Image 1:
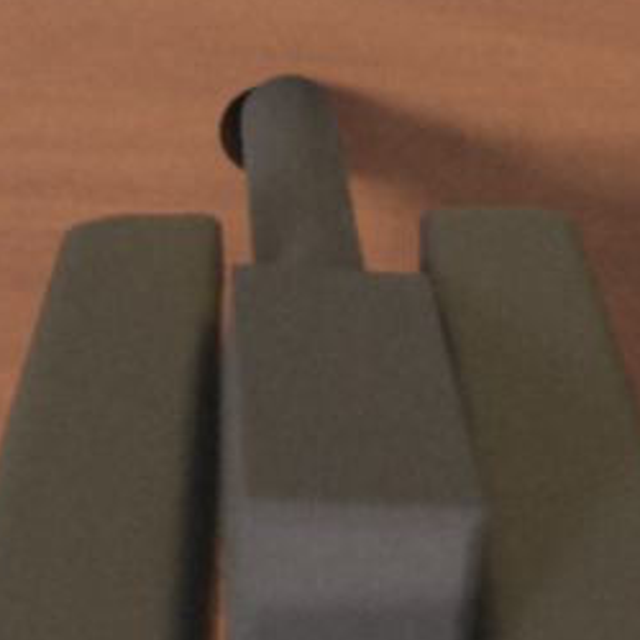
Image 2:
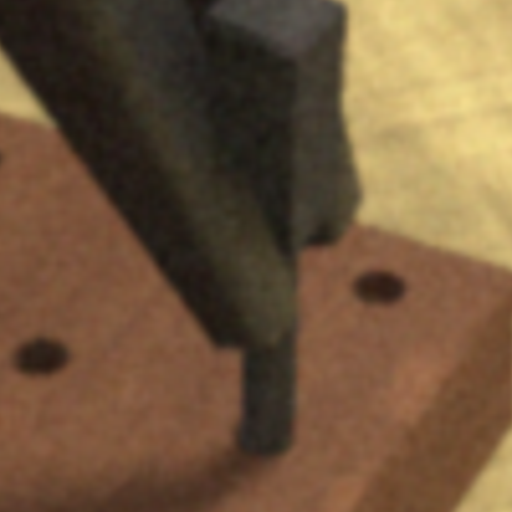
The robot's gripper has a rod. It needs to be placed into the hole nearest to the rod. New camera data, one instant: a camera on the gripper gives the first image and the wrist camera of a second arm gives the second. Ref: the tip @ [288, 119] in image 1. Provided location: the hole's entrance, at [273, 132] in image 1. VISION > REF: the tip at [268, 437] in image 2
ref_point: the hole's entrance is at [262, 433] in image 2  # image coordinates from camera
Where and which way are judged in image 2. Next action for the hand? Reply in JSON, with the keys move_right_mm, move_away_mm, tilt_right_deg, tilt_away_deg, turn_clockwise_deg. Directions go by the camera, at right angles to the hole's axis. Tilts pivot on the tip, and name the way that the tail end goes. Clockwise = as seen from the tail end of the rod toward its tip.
{"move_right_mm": -0.4, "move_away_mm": 1.0, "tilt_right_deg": -4, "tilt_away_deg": 6, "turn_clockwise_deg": 0}

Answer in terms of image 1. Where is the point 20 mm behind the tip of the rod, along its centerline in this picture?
[316, 325]

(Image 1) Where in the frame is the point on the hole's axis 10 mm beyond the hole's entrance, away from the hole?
[270, 250]

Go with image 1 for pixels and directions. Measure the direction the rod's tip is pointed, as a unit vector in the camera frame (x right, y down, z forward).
[-0.08, -0.33, 0.94]

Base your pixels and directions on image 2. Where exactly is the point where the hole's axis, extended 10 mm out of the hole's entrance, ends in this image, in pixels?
[251, 331]

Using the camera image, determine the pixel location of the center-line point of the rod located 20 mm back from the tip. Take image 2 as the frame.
[270, 238]

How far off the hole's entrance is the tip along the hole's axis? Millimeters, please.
0 mm

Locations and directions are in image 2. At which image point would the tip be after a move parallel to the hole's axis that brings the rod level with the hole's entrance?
[268, 441]

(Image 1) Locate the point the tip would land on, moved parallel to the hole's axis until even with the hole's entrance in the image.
[288, 114]
